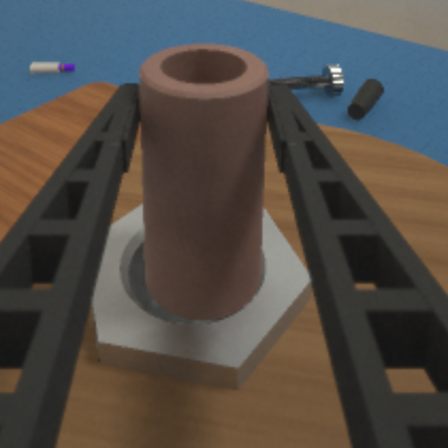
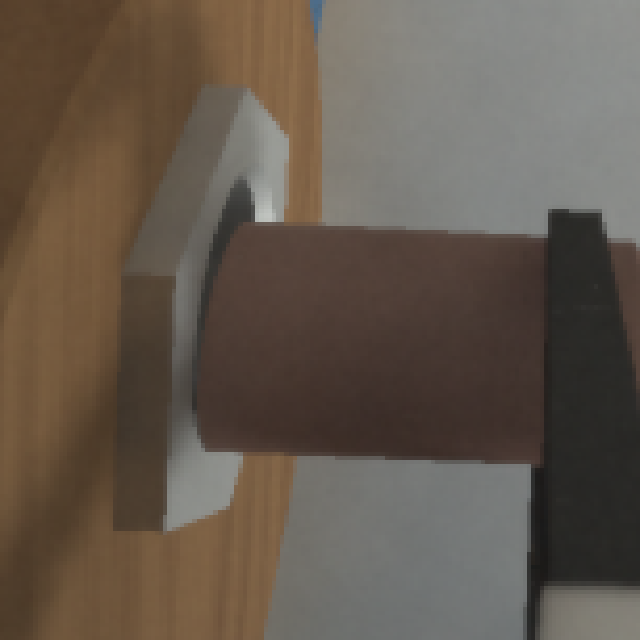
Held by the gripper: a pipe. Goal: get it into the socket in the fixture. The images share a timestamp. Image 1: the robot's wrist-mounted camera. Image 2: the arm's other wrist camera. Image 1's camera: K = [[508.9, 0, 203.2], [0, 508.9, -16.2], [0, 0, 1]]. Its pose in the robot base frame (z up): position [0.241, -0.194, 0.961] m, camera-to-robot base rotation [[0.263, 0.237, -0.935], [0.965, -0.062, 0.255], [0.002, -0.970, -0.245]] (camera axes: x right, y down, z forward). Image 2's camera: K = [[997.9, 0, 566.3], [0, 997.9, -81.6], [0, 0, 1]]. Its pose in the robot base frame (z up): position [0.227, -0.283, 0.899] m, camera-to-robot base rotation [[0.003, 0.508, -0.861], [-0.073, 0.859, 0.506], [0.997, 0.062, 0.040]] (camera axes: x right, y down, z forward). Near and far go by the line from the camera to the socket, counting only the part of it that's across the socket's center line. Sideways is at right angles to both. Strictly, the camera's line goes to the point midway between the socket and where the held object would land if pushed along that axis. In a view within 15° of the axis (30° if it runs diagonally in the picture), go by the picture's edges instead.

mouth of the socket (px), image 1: [193, 260]
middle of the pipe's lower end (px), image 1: [202, 269]
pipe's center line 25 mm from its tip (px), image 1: [203, 179]
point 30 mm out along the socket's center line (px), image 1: [192, 152]
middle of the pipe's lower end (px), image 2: [232, 331]
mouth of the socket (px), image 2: [238, 300]
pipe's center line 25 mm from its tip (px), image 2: [424, 340]
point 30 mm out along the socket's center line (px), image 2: [463, 310]
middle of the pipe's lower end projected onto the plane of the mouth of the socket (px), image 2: [231, 331]
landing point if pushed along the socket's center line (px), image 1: [202, 270]
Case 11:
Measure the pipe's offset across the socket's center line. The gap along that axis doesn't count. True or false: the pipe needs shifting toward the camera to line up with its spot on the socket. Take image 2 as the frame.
False
